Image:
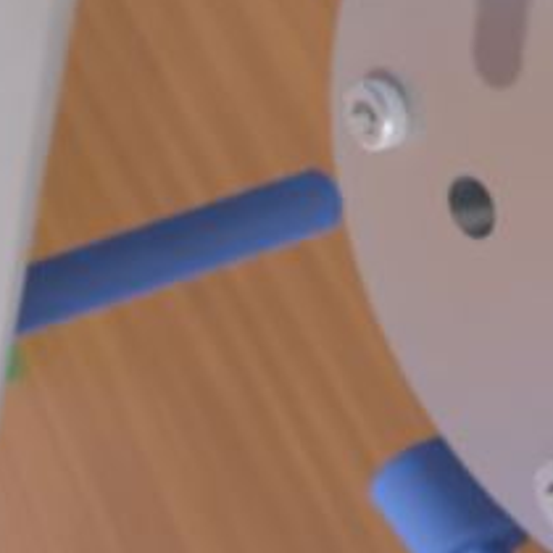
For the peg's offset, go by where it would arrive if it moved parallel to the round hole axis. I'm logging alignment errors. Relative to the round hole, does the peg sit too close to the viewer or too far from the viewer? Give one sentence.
It sits too close to the viewer.

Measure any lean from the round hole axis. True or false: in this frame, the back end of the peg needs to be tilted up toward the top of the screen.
True

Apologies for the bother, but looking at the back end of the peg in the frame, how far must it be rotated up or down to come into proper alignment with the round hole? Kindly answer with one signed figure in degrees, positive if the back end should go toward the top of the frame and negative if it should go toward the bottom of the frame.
+3°

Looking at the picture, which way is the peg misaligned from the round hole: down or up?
Up

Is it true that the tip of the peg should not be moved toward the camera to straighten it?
Yes

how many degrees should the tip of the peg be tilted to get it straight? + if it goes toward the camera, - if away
-4°

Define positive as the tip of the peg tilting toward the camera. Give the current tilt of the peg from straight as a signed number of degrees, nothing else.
4
